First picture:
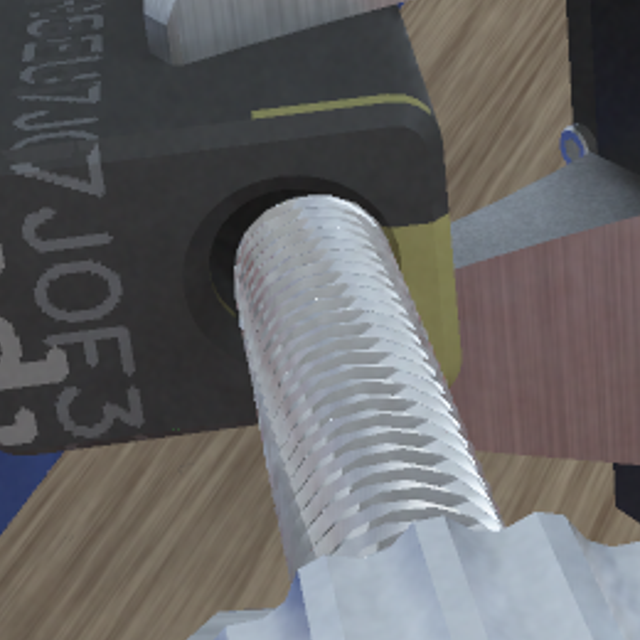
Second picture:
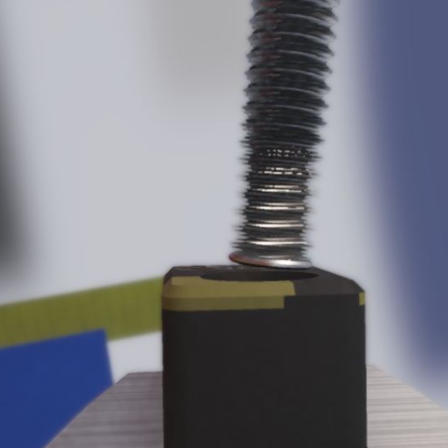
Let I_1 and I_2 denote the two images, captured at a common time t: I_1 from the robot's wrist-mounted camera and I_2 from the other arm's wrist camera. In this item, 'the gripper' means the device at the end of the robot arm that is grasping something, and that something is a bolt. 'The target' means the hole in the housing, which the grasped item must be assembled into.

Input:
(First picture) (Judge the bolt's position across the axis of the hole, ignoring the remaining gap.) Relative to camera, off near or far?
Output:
Near
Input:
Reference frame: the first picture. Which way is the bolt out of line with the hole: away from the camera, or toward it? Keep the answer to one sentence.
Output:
It is out of line toward the camera.
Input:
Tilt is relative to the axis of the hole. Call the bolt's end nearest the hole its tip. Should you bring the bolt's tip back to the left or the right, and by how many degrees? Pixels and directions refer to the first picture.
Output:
The right, 2°
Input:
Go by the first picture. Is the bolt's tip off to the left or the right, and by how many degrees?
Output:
The left, 2°
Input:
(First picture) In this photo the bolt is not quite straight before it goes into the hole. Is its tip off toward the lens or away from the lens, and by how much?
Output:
Away from the lens, 6°
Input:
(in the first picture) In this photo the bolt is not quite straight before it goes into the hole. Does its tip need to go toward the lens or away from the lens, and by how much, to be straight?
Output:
Toward the lens, 6°
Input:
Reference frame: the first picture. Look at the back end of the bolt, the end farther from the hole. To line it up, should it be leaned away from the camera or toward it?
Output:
Away
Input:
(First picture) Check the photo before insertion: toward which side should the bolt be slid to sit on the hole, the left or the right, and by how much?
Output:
The left, 1.5 mm
